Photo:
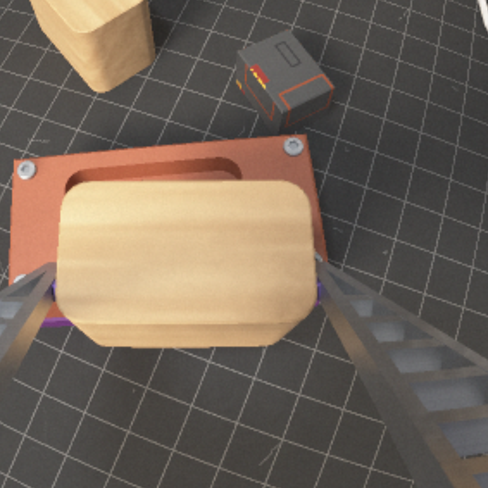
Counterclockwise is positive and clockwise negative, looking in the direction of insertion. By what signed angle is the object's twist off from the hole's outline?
-4°

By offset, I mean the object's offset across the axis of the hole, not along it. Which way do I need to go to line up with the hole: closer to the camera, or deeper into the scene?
Deeper into the scene.

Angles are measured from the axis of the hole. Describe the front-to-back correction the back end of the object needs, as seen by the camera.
Leaning away from the camera

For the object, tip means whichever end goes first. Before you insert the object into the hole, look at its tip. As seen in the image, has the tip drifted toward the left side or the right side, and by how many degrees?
The left side, 2 degrees

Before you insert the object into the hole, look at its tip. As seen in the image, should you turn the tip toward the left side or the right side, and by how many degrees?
The right side, 2 degrees

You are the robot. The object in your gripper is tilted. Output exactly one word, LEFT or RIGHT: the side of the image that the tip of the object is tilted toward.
LEFT

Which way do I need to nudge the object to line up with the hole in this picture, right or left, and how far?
Left, 4 mm

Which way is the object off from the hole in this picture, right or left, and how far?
Right, 4 mm
